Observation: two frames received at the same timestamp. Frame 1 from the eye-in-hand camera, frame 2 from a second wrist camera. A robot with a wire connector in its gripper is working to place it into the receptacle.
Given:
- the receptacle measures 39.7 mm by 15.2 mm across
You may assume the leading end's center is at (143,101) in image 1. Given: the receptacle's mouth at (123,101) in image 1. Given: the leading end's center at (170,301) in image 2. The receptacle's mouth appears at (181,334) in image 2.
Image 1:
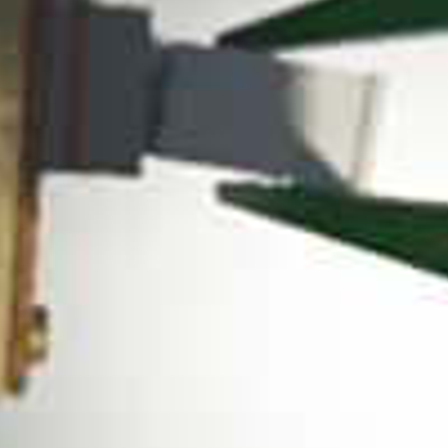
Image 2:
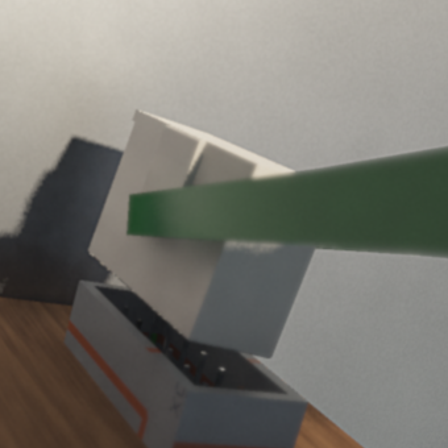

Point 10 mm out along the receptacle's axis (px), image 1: (198,106)
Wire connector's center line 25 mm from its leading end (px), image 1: (320,132)
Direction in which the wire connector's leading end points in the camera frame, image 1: [-0.98, -0.17, -0.11]
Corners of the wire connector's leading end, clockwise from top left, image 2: (87,252), (157,270), (270,359), (187,340)
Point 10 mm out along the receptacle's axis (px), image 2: (198,274)
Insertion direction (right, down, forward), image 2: [-0.24, 0.95, 0.19]
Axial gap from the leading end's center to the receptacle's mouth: 3.5 mm
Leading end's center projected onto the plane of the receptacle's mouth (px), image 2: (165,321)
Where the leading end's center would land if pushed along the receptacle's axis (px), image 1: (118,100)
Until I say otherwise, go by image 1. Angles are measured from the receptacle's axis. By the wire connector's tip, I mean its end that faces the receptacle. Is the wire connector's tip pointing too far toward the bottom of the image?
No
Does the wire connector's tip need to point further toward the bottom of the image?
Yes
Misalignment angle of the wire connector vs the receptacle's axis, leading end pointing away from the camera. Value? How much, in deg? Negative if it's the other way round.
0
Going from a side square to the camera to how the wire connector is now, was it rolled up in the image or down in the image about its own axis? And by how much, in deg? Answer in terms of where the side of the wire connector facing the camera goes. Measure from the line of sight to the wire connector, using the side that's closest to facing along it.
Up, 2 degrees
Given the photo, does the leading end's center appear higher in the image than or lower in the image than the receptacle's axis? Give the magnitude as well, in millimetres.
Higher, 0.1 mm
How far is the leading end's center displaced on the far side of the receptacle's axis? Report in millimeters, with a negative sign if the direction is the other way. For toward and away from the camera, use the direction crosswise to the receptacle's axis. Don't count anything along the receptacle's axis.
5.6
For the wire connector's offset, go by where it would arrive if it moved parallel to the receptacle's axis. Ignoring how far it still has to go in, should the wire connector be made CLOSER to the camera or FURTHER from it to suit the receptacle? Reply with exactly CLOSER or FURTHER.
CLOSER
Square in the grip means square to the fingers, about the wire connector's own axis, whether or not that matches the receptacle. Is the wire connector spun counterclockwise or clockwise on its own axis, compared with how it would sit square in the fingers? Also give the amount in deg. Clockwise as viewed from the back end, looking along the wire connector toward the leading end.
0 degrees
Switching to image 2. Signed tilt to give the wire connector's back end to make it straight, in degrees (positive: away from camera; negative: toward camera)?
-3°
